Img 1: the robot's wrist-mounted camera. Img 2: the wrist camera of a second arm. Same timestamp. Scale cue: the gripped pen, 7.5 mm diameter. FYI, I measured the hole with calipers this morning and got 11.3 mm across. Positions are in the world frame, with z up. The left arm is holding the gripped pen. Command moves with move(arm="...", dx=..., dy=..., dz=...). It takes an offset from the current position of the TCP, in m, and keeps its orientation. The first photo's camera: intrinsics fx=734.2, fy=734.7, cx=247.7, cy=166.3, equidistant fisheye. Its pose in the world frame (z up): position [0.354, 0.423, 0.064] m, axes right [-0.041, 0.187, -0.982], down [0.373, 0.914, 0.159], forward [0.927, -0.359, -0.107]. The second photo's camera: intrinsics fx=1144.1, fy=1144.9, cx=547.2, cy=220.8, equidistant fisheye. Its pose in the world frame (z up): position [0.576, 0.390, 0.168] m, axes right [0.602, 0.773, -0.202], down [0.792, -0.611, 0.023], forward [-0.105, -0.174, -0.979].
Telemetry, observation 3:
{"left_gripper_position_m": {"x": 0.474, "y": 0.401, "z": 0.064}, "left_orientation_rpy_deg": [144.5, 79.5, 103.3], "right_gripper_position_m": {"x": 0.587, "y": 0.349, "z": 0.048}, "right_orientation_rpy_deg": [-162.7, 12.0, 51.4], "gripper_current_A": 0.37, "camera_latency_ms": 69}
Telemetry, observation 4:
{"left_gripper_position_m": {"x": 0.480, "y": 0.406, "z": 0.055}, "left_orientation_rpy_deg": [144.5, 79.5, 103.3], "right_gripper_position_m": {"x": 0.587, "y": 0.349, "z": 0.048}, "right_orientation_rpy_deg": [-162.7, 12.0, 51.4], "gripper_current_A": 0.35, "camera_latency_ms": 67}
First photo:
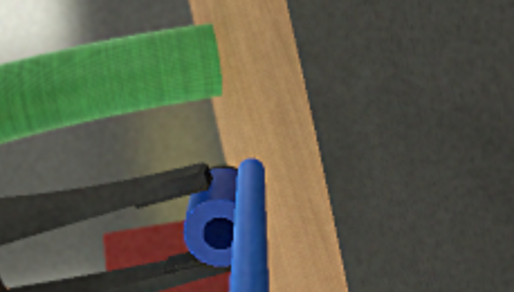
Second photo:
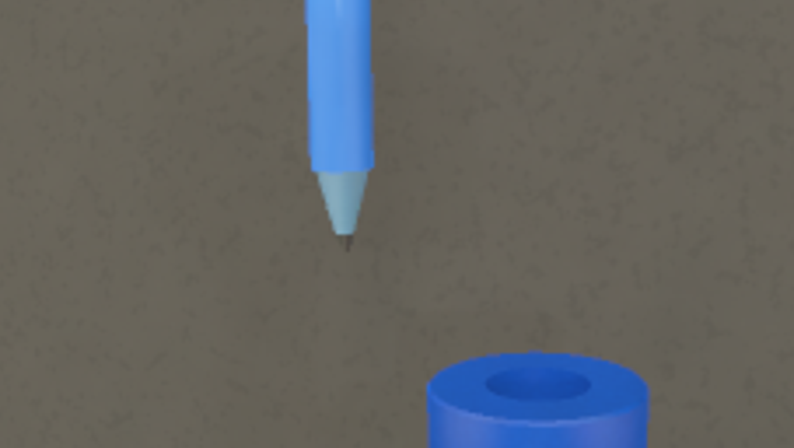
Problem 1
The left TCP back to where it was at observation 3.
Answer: move(arm="left", dx=-0.006, dy=-0.005, dz=0.009)

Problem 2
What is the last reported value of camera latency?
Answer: 67 ms

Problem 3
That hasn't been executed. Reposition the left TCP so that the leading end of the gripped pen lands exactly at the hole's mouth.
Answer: move(arm="left", dx=0.026, dy=0.013, dz=0.011)
